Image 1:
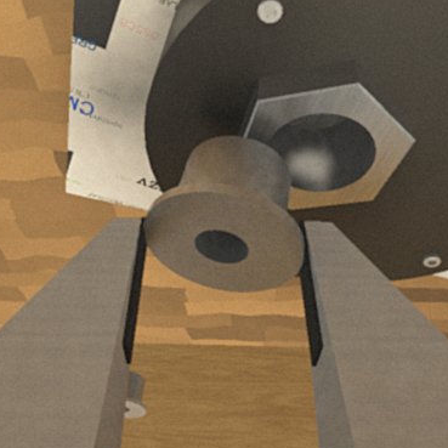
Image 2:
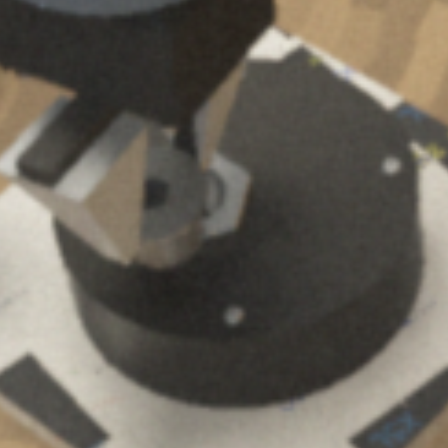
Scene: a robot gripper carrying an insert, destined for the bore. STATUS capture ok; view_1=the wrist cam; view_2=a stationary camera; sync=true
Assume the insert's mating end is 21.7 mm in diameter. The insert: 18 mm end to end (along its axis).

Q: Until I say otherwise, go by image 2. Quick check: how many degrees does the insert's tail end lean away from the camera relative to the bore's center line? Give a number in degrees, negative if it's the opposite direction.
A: -4.9
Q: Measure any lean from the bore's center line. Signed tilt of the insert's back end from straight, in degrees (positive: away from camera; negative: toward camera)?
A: -4.9°
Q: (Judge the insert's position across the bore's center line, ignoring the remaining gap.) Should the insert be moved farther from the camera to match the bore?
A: Yes
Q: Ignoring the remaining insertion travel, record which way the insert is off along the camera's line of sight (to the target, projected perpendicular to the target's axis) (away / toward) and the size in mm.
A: Toward, 15.0 mm
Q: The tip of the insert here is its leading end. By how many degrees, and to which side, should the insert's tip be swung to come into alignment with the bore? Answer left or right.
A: 3.7 degrees, left
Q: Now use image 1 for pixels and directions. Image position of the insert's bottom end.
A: (238, 175)
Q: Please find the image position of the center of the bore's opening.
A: (320, 155)
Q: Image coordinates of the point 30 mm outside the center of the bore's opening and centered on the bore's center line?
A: (331, 284)
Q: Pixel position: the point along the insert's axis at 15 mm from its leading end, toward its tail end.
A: (224, 233)
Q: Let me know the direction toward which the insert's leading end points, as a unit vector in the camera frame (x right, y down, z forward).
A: [0.19, -0.66, 0.72]
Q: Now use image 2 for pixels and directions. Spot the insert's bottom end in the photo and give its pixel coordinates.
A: (164, 232)
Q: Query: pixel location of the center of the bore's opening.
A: (185, 194)
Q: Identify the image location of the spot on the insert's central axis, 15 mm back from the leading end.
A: (153, 200)
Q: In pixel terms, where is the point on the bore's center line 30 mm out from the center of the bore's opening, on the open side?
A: (169, 118)
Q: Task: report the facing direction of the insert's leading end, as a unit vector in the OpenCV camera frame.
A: [0.10, 0.50, 0.86]
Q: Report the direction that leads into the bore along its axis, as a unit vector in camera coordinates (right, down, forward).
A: [0.06, 0.59, 0.81]
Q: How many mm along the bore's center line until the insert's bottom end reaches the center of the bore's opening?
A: 3.8 mm
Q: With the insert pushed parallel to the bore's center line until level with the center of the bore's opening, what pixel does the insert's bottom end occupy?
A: (166, 241)
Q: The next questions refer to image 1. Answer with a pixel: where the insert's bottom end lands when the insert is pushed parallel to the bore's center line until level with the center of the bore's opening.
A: (239, 162)
